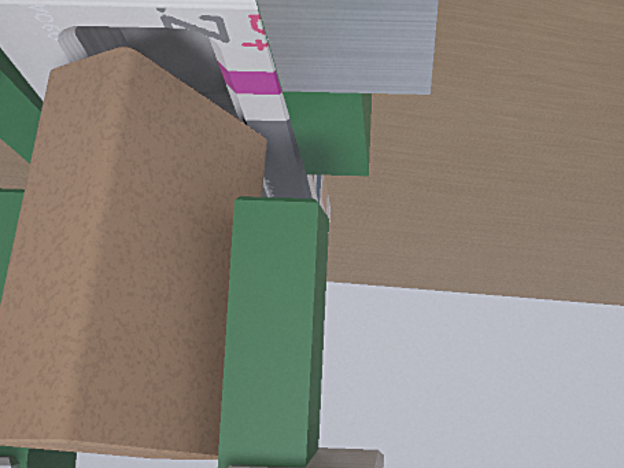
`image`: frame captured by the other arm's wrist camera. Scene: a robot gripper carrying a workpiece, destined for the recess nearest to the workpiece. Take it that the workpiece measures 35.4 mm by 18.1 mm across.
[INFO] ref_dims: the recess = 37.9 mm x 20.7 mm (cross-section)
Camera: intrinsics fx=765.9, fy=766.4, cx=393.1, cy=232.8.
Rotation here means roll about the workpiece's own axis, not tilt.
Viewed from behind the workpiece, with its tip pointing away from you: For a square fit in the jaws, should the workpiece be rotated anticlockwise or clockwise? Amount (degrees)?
28° clockwise

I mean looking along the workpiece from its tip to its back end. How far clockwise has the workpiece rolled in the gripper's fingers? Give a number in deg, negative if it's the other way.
28
